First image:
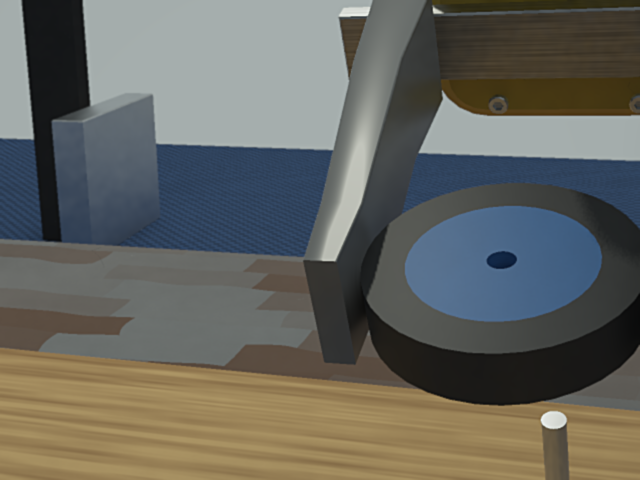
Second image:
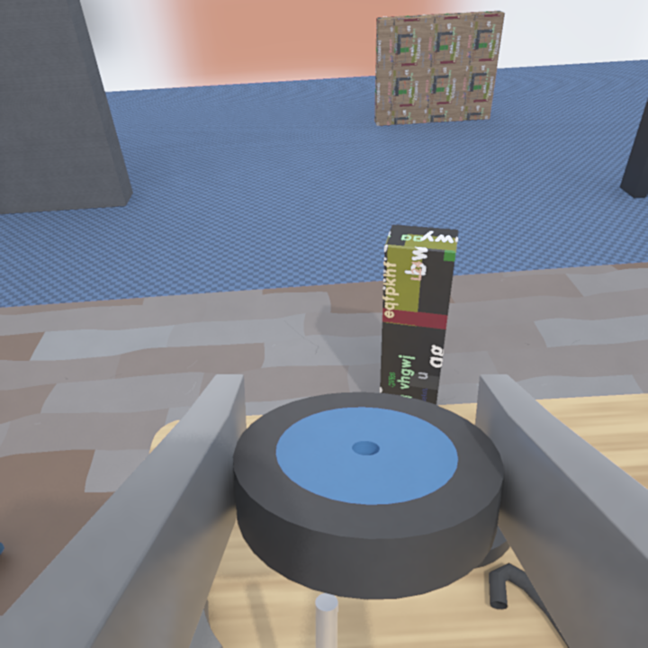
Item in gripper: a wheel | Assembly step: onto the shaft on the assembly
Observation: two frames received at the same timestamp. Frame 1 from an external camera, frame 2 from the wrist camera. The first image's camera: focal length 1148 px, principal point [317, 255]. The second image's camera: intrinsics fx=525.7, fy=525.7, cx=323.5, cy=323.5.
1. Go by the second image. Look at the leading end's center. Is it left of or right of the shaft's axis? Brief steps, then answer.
Leading end at [364, 501], shaft at [326, 602]
Gap along the axis ≈ 25.0 mm
Pushed straight on, it lands at [361, 603]
Its miss has a component of 35.0 px right
Scale that way ≈ 4.78 px/mm
Offset = 35.0 / 4.78 = 7.3 mm
Answer: right
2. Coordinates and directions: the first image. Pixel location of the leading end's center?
[506, 313]
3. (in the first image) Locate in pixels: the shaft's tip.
[553, 419]
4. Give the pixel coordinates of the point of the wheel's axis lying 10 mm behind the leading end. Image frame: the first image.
[502, 268]
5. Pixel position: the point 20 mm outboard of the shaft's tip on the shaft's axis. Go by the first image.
[548, 338]
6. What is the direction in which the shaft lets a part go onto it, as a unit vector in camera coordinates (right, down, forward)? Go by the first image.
[0.16, 0.81, 0.57]
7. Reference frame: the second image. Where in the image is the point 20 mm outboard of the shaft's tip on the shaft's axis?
[326, 522]
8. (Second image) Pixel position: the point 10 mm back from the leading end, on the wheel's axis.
[365, 456]
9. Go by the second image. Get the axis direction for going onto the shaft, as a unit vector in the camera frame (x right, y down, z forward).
[0.00, 0.95, 0.30]
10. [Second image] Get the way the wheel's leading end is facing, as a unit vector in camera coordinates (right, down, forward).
[0.00, 0.95, 0.30]
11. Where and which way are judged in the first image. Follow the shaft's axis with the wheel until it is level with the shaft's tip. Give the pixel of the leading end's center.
[515, 415]
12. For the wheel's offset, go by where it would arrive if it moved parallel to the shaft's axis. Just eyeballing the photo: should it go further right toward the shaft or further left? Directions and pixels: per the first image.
It should go further right.
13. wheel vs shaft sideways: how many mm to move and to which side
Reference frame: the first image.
7.1 mm, right
